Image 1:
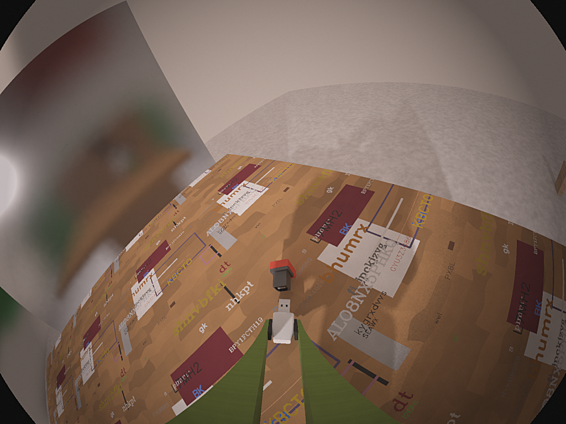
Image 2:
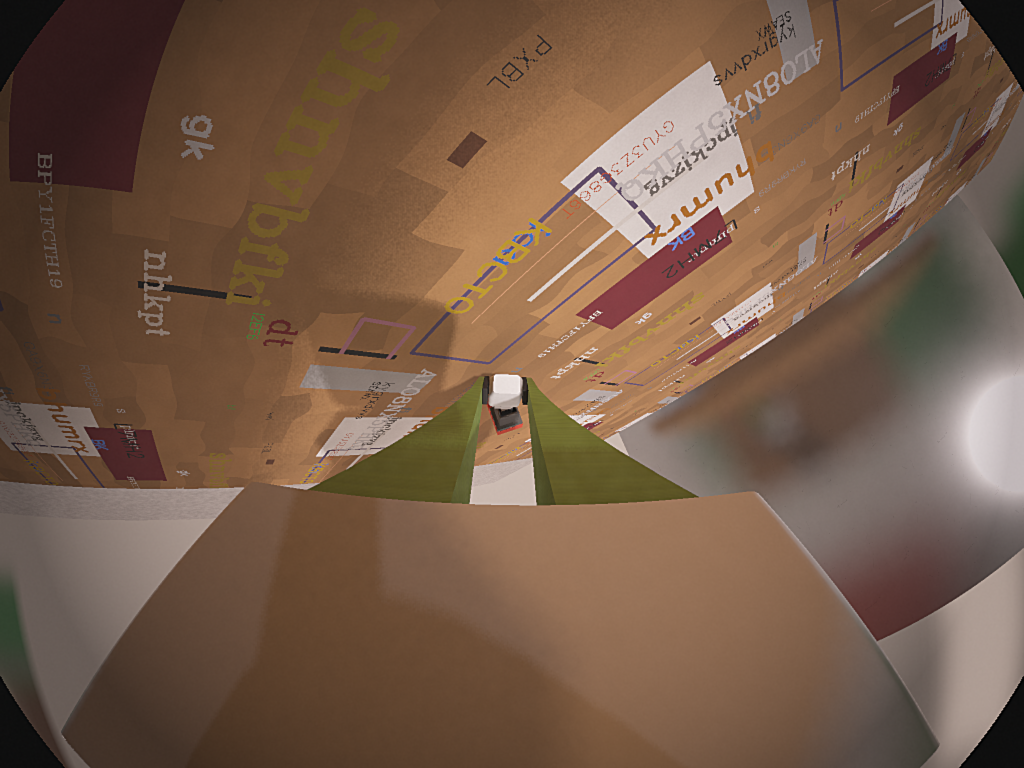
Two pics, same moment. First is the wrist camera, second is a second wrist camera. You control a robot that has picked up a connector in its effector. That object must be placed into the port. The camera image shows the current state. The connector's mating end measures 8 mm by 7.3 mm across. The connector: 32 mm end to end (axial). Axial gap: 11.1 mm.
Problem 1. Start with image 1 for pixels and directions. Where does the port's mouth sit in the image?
(281, 288)

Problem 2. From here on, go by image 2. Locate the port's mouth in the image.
(506, 407)

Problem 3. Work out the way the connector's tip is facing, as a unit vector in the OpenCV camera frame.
[-0.08, 0.28, 0.96]

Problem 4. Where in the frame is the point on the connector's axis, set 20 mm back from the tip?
(505, 391)

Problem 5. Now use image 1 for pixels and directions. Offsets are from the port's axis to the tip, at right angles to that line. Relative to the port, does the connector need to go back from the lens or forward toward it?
Back from the lens, 1 mm.

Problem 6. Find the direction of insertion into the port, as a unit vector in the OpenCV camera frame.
[0.01, -0.68, 0.73]

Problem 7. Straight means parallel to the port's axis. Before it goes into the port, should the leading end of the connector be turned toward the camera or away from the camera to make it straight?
toward

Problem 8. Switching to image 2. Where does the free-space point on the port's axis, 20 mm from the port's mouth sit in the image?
(507, 393)

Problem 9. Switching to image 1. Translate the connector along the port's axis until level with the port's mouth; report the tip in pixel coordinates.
(284, 288)

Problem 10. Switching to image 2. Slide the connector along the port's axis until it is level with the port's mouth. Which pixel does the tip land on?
(502, 409)

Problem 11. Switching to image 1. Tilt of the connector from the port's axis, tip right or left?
Right

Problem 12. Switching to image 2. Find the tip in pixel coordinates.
(502, 401)

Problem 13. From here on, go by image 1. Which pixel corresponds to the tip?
(284, 301)

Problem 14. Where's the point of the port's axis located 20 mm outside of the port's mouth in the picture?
(281, 312)

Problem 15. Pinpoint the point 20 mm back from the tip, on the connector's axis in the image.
(283, 325)

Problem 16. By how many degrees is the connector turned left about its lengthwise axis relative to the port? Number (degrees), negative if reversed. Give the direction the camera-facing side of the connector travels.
-21

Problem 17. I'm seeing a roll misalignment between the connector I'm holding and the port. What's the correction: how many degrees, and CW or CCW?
21° CCW

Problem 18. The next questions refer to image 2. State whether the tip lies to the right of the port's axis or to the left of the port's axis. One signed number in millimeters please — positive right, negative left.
-2
